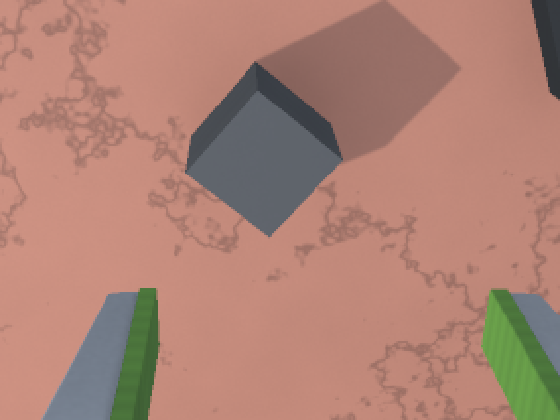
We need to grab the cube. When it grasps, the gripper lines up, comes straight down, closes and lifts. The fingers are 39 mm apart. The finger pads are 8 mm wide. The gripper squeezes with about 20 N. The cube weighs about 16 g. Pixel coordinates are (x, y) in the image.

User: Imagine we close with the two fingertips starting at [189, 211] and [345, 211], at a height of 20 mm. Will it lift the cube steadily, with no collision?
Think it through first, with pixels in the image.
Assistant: Way in: clear.
The fingers overlap it by 6 mm from their tips.
They meet a corner or a slope.
That's too steep for friction to hold.
Answer: No.
